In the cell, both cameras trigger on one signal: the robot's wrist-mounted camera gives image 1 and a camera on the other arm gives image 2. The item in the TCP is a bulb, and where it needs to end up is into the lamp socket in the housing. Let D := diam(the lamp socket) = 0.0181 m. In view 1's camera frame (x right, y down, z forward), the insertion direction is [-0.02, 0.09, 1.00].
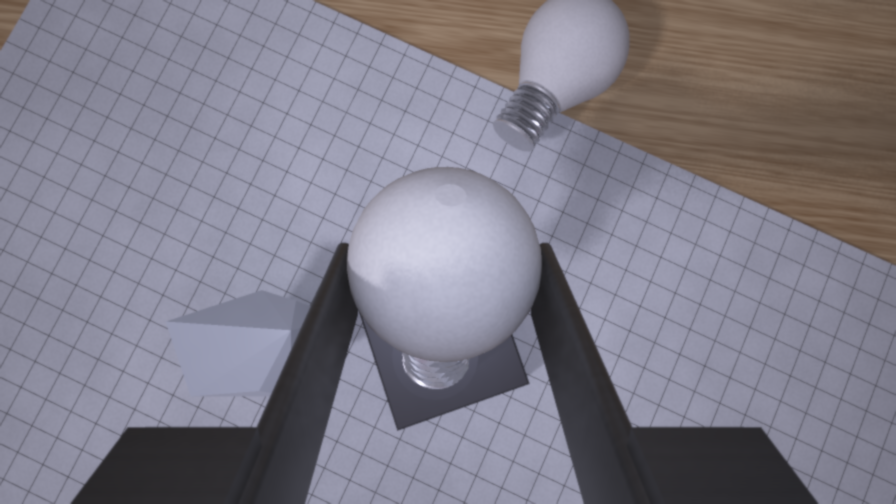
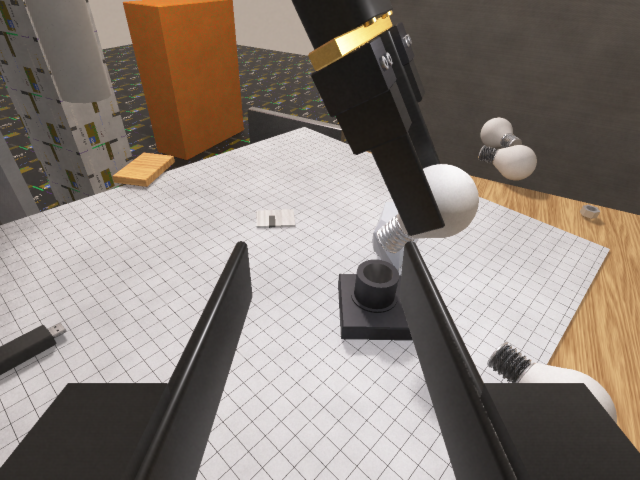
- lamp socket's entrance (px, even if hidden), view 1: (435, 355)
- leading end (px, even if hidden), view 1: (435, 358)
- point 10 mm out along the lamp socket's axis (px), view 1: (435, 360)
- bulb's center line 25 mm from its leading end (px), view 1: (440, 302)
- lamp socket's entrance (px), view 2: (378, 272)
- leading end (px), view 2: (387, 241)
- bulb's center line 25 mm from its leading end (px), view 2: (420, 216)
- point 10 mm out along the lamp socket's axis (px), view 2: (380, 260)
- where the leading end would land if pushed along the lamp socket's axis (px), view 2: (381, 274)
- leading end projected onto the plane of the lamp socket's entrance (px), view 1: (435, 348)
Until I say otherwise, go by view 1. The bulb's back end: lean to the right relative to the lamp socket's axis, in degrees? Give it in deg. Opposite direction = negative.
2
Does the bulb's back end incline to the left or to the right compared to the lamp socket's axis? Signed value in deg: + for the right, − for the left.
2
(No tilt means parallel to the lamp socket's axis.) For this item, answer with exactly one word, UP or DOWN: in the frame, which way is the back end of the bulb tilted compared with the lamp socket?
UP
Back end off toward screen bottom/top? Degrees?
Toward screen top, 34°
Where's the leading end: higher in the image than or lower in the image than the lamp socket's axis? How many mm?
2 mm higher
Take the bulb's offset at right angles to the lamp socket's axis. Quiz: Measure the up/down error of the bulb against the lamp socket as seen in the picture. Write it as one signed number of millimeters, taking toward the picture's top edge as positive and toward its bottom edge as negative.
+2 mm
